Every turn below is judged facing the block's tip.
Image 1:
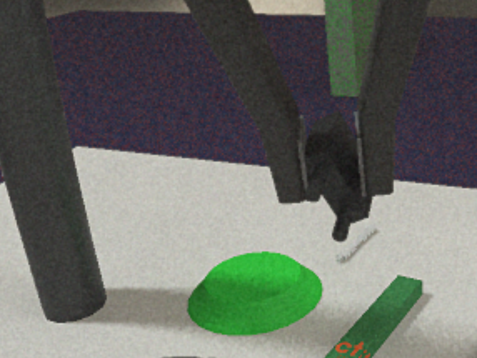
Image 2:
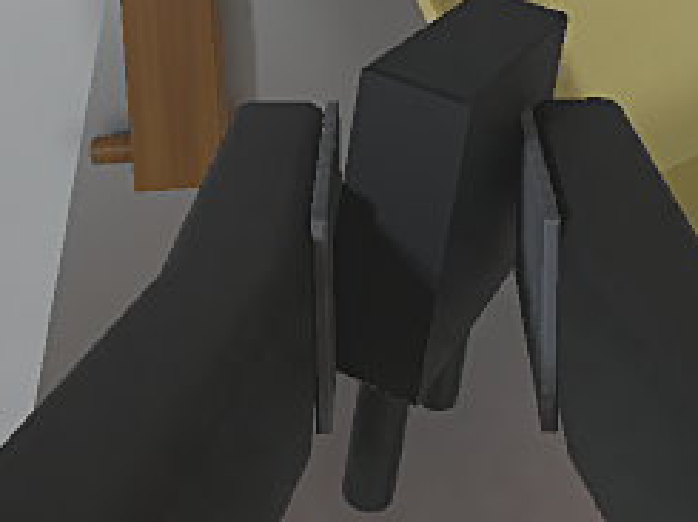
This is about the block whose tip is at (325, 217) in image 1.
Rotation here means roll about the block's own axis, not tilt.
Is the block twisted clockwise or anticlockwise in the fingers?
Anticlockwise

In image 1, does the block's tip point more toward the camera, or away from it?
Toward
